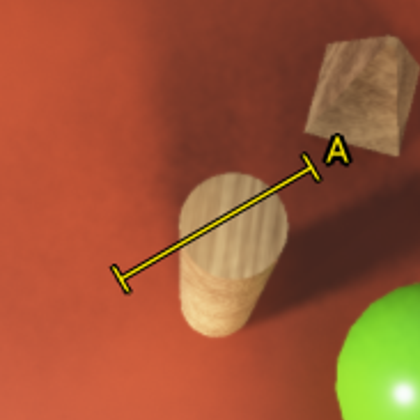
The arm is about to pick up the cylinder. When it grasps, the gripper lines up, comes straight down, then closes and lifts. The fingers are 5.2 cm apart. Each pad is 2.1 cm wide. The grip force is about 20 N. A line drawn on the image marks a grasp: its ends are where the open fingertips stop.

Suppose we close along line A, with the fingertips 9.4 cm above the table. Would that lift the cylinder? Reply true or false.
true
